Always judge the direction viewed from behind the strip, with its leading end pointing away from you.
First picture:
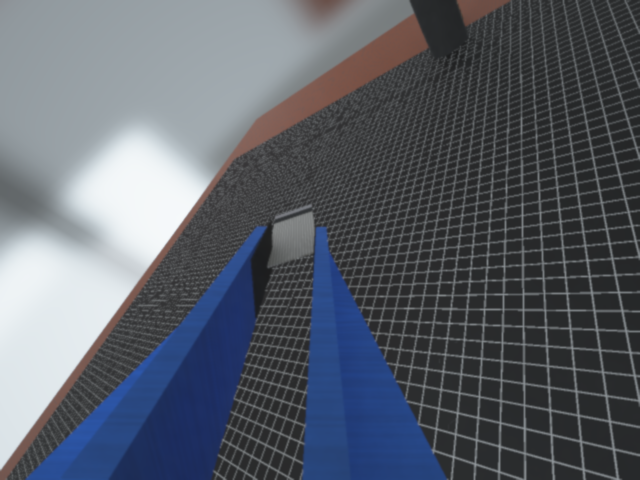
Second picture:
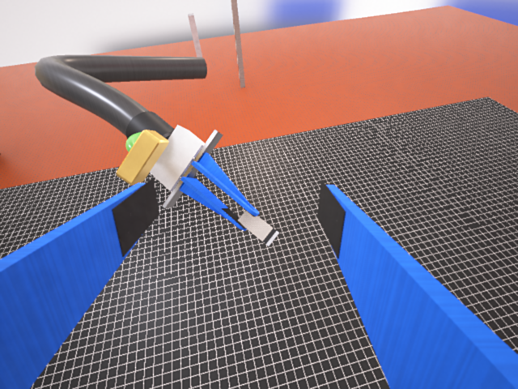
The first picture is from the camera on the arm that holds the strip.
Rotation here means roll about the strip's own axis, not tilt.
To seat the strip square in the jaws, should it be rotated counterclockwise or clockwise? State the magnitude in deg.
Clockwise, 19°
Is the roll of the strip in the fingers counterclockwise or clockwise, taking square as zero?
Counterclockwise
